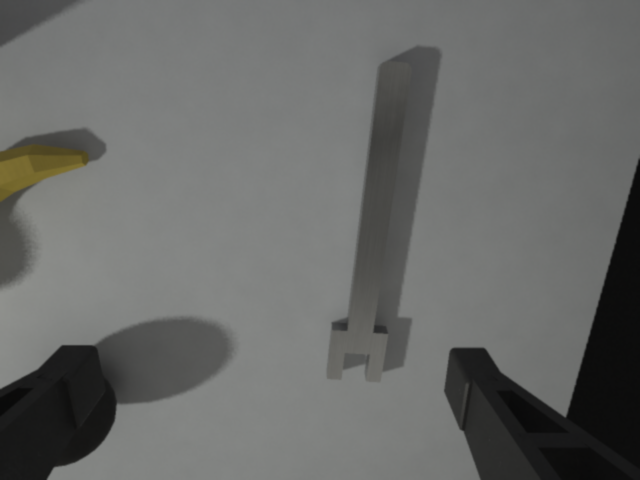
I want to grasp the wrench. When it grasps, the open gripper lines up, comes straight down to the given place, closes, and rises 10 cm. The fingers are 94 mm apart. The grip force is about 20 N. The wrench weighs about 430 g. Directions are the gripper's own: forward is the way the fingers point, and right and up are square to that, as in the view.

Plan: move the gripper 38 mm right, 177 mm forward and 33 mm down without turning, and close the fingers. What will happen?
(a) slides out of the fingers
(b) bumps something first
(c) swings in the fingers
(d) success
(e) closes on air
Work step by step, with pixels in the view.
Open fingertips: (287, 247) and (422, 248)
Their height above the table: 4 mm
Way in: clear.
The fingers overlap it by 7 mm from their tips.
Width at the pads: 18 mm
Once gripped, the pads press on it head-on.
Weight: about 430 g
Center of mass: (369, 254), 5 mm horizontally from the middle of where it's gripped
The pads can hold that.
Answer: d
